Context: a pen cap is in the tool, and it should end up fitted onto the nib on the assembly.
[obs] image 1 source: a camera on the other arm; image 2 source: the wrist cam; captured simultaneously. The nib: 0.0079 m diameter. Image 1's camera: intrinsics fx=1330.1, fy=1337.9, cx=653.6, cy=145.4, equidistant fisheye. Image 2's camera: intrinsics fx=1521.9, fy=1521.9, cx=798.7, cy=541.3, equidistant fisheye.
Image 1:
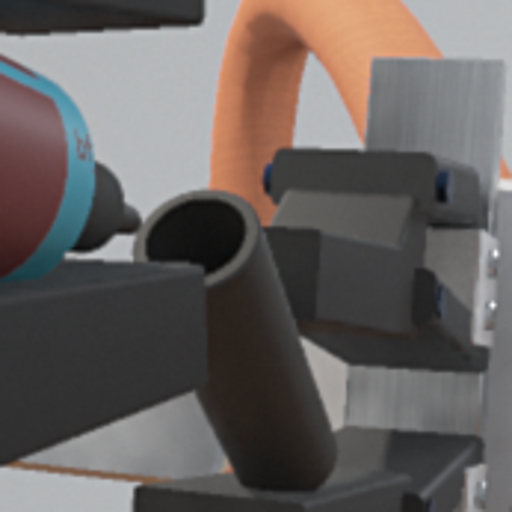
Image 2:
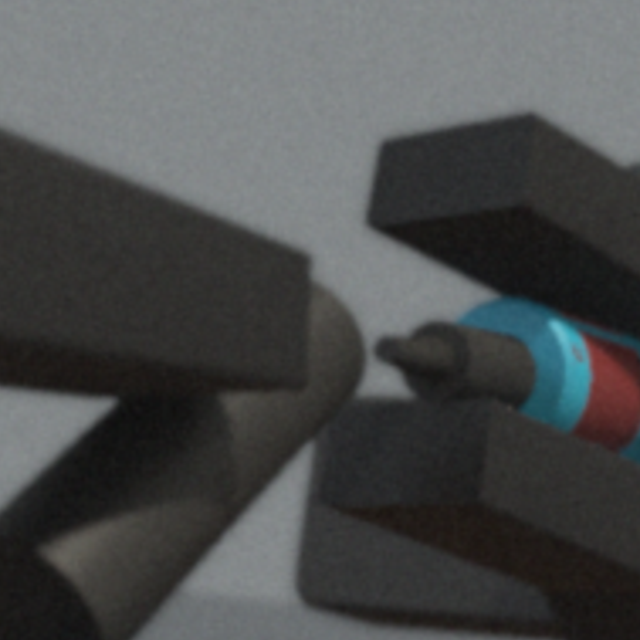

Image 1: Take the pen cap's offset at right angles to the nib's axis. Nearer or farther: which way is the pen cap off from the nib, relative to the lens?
Nearer
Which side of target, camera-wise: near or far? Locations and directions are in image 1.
Near.
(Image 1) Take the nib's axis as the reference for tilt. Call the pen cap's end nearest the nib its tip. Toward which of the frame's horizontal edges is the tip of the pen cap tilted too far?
Toward the top edge
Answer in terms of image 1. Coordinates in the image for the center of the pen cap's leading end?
x=195, y=237
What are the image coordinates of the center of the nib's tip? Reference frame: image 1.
x=128, y=221
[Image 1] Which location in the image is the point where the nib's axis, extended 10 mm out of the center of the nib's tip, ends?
x=175, y=235
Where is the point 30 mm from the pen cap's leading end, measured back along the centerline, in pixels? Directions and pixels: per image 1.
x=271, y=423
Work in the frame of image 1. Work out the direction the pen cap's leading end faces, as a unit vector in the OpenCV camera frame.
[0.00, -0.69, -0.73]
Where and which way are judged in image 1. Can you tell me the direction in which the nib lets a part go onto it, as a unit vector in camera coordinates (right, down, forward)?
[-0.04, -0.18, -0.98]
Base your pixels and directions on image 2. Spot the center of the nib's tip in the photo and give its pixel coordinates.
x=385, y=349
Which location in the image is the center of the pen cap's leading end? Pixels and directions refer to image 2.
x=301, y=340
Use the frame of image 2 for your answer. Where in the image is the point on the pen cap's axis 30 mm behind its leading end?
x=82, y=558
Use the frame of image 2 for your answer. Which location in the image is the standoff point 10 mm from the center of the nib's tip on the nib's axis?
x=318, y=334
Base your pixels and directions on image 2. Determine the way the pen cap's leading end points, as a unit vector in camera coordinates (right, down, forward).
[0.21, -0.55, 0.81]
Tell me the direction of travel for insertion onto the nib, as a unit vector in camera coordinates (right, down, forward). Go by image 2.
[0.26, 0.00, 0.97]
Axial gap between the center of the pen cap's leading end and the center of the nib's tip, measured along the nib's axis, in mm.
8.6 mm
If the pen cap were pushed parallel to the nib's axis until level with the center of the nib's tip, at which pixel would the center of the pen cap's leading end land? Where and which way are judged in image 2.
x=359, y=353
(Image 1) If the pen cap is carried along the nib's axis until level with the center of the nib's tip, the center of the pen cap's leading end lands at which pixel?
x=156, y=225
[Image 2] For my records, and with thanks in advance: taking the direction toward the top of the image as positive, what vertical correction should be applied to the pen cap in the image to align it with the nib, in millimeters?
+0.7 mm
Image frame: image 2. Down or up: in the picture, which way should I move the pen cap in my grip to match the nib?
up
